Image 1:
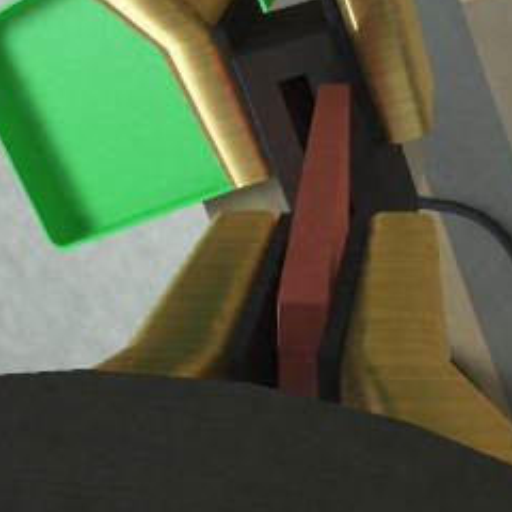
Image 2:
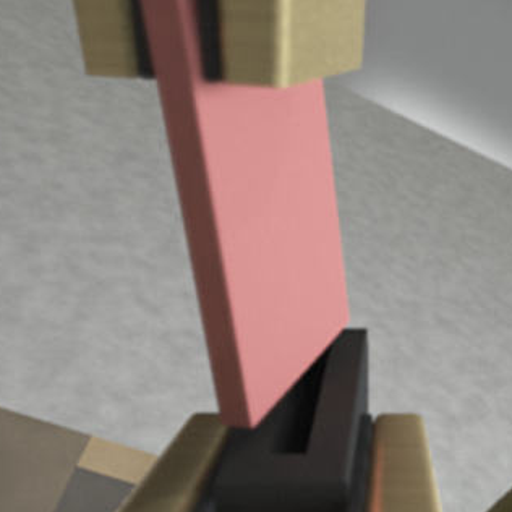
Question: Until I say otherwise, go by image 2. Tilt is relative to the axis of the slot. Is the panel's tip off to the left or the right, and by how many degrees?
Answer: The right, 5°

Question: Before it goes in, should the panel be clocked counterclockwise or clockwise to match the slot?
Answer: counterclockwise

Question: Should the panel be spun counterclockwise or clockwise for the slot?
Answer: Counterclockwise

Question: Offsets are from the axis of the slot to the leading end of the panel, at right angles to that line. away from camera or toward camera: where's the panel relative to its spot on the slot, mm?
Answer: away from camera, 1 mm

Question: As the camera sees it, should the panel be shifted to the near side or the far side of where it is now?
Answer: the near side

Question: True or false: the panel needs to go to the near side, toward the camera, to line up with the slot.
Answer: True

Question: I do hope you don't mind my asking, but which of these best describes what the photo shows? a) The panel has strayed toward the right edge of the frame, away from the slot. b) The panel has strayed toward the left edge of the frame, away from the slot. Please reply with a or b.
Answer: b
